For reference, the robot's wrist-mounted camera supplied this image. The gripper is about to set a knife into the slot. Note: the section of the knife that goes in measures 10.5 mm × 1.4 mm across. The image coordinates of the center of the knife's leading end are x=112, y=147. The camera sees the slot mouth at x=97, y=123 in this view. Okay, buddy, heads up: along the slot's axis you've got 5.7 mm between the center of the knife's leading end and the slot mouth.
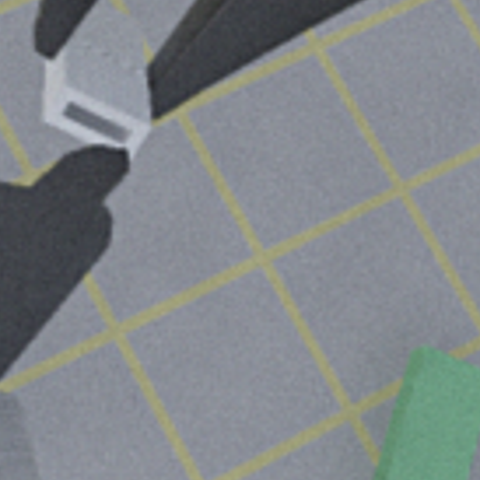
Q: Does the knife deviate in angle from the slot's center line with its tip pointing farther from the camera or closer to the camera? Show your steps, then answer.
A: Tip at x=112, y=147
30 mm back along its center line: x=51, y=209
If it were straight, that would be at x=117, y=245
The difference has a component of 32.8 px closer to the camera
At about 6.01 px/mm, that's 32.8 / 6.01 = 5.5 mm
Its tail end leans asin(5.5 / 30) = 11° that way, so its tip points farther from the camera
=> Farther
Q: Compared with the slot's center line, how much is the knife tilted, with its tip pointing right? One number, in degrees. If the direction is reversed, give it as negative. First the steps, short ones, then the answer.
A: Tip at x=112, y=147
30 mm back along its center line: x=51, y=209
If it were straight, that would be at x=117, y=245
The difference has a component of 63.9 px left
At about 7.06 px/mm, that's 63.9 / 7.06 = 9.1 mm
Its tail end leans asin(9.1 / 30) = 18° that way, so its tip points right
=> 18
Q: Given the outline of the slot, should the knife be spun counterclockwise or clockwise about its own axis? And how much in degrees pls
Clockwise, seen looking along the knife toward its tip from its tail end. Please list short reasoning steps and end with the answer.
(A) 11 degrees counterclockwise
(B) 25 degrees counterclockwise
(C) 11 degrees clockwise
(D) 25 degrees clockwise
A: Across its tip, its midline runs from x=96, y=144 to x=128, y=150
Matched to the slot, that would run from x=98, y=138 to x=126, y=157
So it's rolled about 25° counterclockwise
=> D
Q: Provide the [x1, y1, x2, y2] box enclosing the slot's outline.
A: [60, 100, 134, 146]
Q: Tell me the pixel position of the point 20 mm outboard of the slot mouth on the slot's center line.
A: x=98, y=182
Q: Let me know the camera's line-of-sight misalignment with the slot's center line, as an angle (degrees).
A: 26 degrees
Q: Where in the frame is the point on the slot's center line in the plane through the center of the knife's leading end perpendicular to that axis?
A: x=97, y=139
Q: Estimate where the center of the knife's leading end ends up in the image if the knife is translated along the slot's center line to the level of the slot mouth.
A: x=111, y=131
